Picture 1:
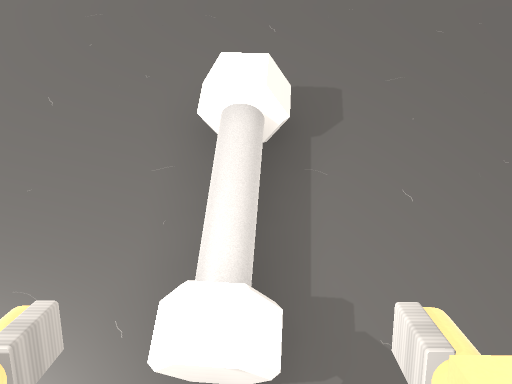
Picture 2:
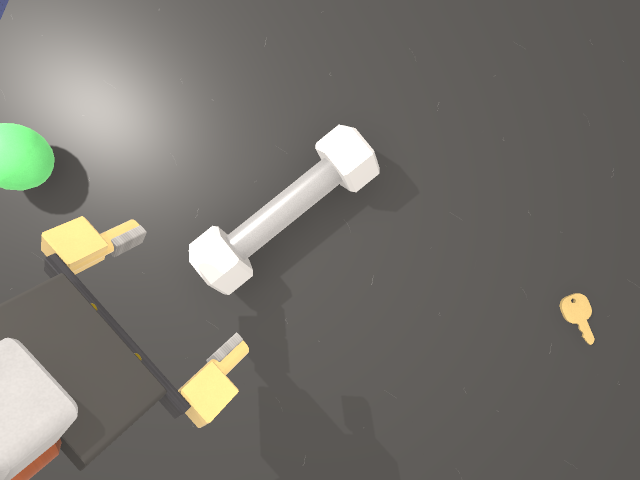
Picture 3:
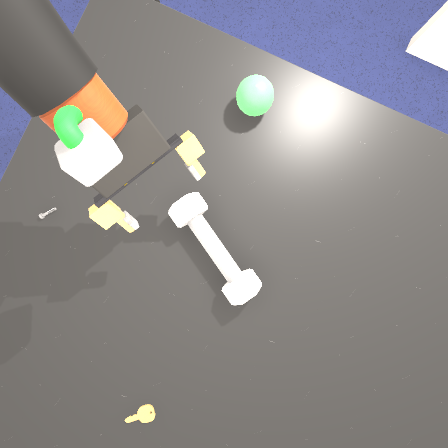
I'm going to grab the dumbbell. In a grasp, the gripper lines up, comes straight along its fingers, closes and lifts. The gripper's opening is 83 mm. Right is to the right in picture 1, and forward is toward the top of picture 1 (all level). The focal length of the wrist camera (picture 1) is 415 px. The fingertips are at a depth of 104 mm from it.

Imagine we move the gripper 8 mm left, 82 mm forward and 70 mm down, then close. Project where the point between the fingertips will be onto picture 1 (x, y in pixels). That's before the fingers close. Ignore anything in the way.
(228, 196)

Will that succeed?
Yes.
